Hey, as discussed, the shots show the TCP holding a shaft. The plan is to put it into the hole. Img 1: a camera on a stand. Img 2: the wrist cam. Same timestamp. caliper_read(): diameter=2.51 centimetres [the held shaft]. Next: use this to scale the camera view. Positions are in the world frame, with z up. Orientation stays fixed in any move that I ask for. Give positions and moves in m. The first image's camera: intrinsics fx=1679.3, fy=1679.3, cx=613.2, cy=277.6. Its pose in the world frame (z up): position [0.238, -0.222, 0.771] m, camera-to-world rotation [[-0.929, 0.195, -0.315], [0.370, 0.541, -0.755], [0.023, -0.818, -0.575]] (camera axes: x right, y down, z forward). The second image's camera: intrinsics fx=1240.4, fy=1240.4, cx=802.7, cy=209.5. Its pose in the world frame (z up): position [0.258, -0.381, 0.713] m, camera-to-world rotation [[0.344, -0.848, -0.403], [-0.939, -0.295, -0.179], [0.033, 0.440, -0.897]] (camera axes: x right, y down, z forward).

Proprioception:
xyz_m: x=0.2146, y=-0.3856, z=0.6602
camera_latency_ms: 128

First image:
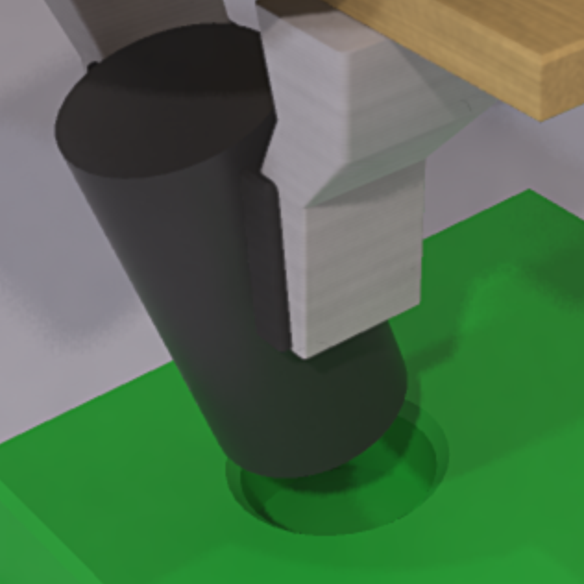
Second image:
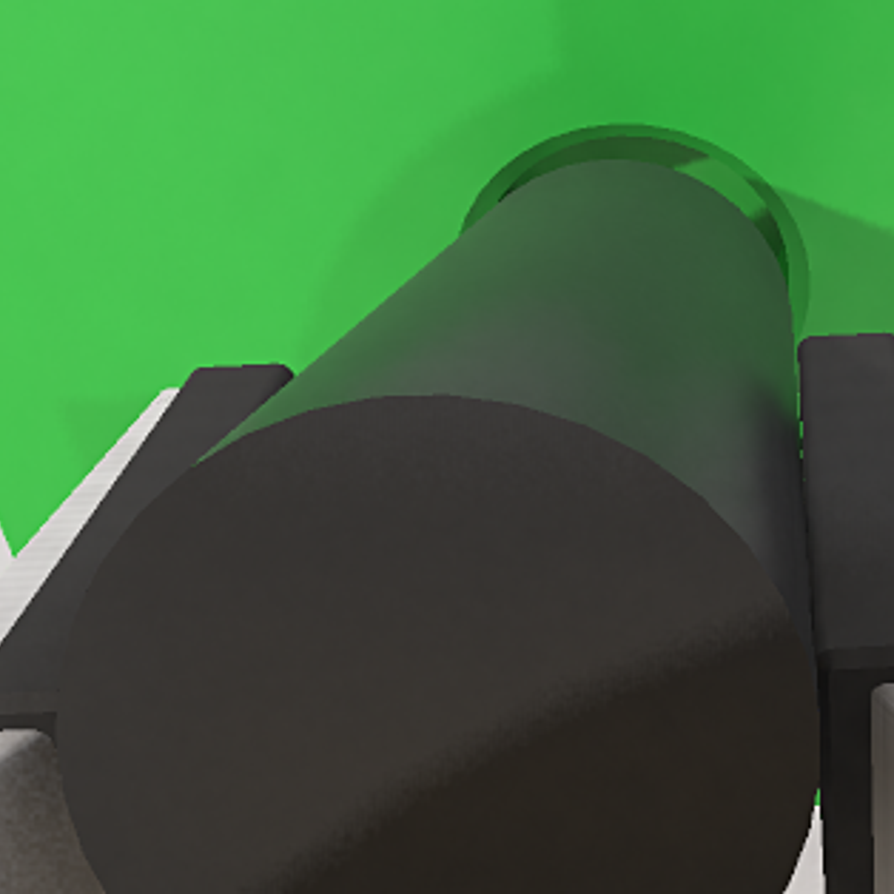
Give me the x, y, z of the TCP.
x=0.2146, y=-0.3856, z=0.6602
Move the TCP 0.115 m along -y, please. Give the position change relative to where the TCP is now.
x=0.0000, y=-0.1150, z=0.0000
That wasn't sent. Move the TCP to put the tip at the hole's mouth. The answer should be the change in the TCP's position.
x=-0.0029, y=-0.0009, z=-0.0116
